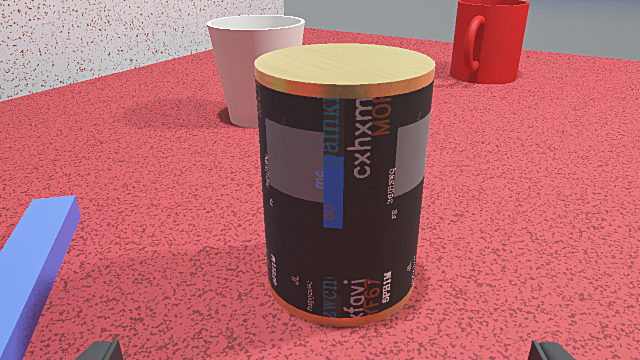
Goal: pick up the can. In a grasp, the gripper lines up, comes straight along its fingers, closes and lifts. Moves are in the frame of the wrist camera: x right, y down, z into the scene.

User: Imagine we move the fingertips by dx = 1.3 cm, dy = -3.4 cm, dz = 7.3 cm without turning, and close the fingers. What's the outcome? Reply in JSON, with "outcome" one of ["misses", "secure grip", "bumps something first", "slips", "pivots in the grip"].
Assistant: {"outcome": "slips"}

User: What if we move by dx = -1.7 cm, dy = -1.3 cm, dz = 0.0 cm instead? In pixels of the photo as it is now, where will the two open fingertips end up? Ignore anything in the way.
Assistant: [61, 306] and [466, 307]

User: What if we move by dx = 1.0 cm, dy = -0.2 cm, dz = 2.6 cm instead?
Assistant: [186, 320] and [525, 320]

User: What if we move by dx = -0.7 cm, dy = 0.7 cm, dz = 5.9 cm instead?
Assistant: [164, 318] and [444, 318]
